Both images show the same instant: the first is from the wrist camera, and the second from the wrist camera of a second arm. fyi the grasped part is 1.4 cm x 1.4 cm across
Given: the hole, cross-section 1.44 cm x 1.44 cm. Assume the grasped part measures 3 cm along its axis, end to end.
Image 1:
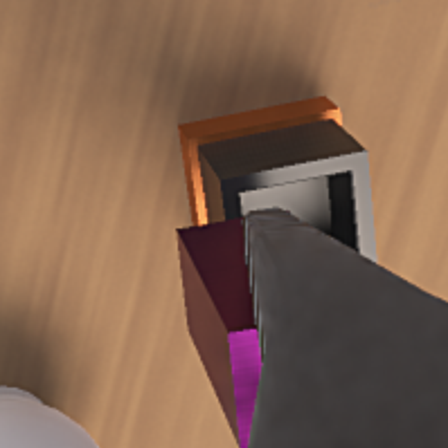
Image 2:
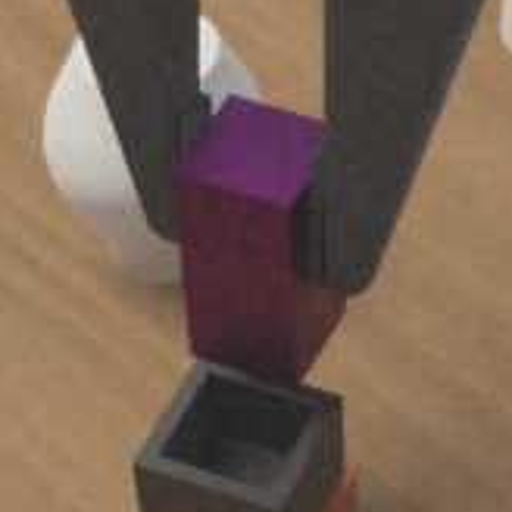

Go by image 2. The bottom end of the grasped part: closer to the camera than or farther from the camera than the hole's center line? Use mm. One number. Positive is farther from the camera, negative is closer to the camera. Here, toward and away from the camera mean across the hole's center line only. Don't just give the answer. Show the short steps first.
Image 2: tip at (268, 333), hole at (238, 428)
Image 1: tip at (237, 271), hole at (301, 234)
Let g be the gap along the axis, d the offset away from image 2's camera, and s the offset to the right in image 2
s ≈ 4.4 mm
In image 2 it looks 11.2 mm out along the axis: 0.64 g + 0.76 d - 0.01 s = 11.2
In image 1 it looks -9.0 mm across the axis (right is positive): -1.0 d = -9.0
Solving: g = 6.9 mm, d = 9.0 mm
Answer: 9.0

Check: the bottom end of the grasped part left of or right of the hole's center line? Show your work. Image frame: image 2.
Tip at (268, 333), hole at (238, 428)
Gap along the axis ≈ 6.7 mm
Pushed straight in, it lands at (270, 370)
Its miss has a component of 36.2 px right
Scale that way ≈ 8.26 px/mm
Offset = 36.2 / 8.26 = 4.4 mm
Answer: right

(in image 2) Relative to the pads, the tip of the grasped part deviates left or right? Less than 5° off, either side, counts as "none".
none

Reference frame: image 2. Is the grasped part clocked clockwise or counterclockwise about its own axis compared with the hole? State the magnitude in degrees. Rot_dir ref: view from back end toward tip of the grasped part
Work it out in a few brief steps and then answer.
Across its tip, its midline runs from (216, 316) to (321, 351)
Matched to the hole, that would run from (215, 317) to (322, 349)
So it's rolled about 2° clockwise
Answer: 2° clockwise

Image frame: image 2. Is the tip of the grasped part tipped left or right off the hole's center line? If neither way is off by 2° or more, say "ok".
ok
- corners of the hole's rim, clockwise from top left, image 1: (240, 193), (350, 171), (360, 272), (253, 294)
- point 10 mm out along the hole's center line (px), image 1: (323, 263)
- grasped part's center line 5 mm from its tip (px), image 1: (246, 287)
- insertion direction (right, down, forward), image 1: [-0.09, -0.37, 0.92]
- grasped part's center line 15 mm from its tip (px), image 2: (263, 244)
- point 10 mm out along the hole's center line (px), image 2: (234, 373)
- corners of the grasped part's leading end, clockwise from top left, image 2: (242, 278), (346, 312), (296, 391), (189, 355)
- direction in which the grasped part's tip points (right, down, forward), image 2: [0.02, 0.63, 0.77]
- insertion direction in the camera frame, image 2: [0.03, 0.63, 0.78]
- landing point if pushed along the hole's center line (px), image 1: (225, 251)

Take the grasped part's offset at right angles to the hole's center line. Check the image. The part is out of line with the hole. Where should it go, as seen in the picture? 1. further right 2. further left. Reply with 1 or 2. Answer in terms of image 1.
1

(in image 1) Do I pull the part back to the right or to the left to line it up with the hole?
right

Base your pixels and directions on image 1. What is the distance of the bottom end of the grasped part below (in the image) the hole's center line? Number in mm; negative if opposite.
2.0

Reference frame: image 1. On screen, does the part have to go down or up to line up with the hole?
Up
